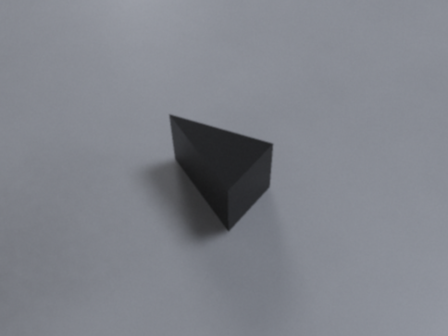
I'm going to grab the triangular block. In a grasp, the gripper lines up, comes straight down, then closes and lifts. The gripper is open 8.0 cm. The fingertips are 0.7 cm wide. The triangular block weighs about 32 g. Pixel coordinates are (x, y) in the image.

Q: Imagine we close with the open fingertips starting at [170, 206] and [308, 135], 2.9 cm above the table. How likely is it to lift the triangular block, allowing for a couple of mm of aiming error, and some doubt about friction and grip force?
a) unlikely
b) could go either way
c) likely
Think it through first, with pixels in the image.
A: Way in: clear.
The fingers overlap it by 1.0 cm from their tips.
Width at the pads: 3.2 cm
Once gripped, the pads press on it head-on.
Weight: about 32 g
Center of mass: [223, 171], 1.2 cm horizontally from the middle of where it's gripped
The pads can hold that.
Answer: c
